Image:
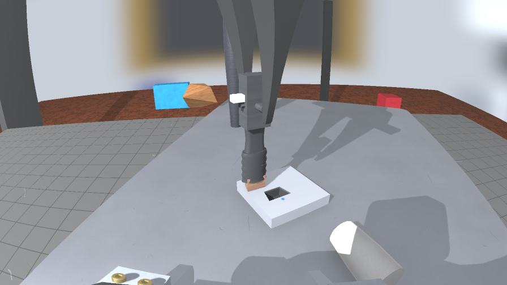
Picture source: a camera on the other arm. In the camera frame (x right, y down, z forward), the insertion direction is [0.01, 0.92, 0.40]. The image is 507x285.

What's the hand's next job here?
Move the held insert 0.0153 m right and 0.0070 m closer to the camera. Then slide it straight in.
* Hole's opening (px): (276, 193)
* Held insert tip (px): (253, 186)
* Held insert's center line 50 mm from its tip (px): (254, 118)
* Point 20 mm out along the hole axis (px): (277, 167)
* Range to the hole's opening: 17.7 cm
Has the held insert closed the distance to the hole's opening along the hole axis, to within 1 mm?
Yes
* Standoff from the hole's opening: 0.0003 m
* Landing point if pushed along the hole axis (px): (253, 186)
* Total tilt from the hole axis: 1°
